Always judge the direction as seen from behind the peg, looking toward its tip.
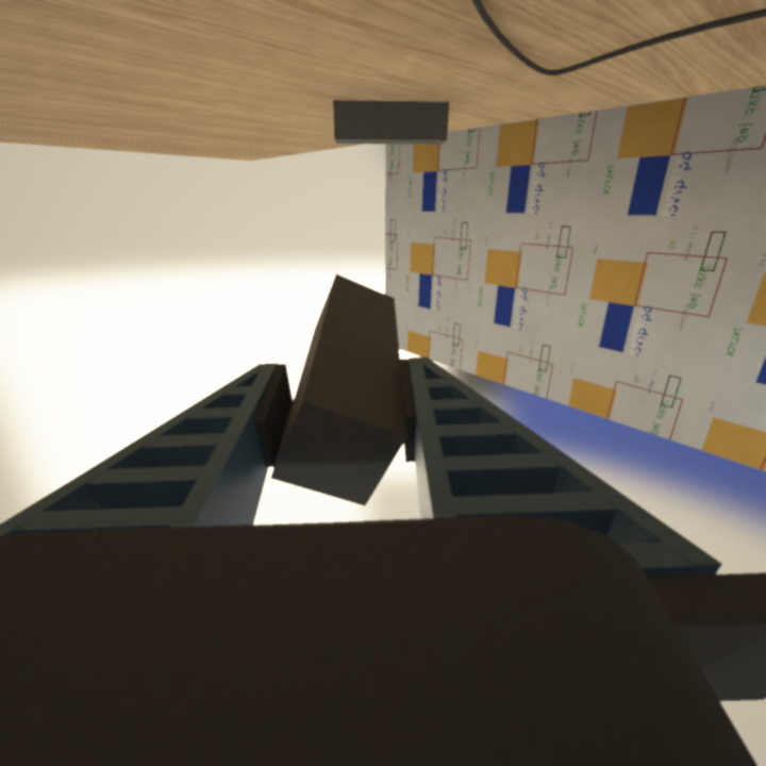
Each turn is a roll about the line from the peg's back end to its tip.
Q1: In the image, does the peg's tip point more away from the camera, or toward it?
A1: away
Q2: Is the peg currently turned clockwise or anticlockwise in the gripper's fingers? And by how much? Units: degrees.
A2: clockwise, 26°
